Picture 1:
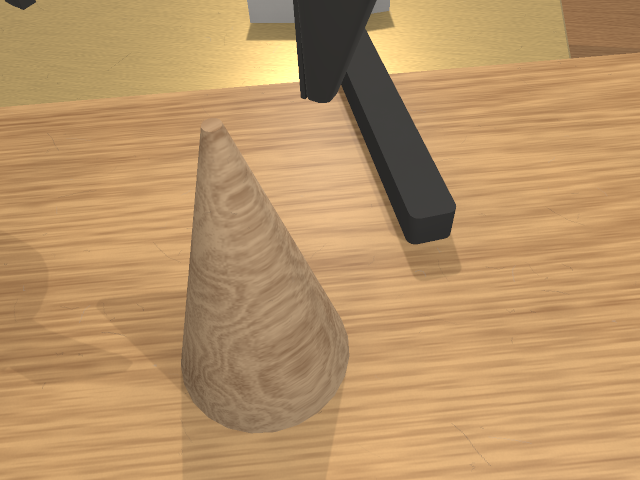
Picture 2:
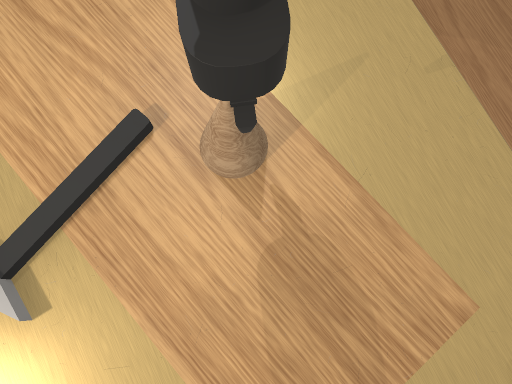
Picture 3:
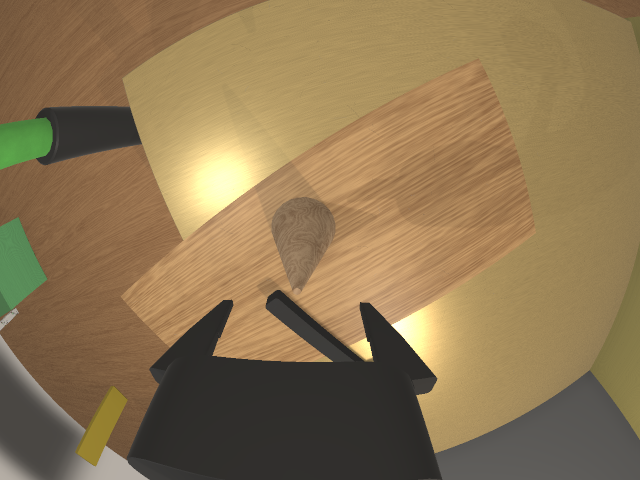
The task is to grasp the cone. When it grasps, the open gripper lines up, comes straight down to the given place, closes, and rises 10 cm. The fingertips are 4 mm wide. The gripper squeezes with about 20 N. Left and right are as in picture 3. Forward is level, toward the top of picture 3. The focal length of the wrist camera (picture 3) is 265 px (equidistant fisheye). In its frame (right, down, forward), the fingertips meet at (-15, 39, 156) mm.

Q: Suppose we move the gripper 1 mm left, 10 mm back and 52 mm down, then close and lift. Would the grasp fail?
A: No
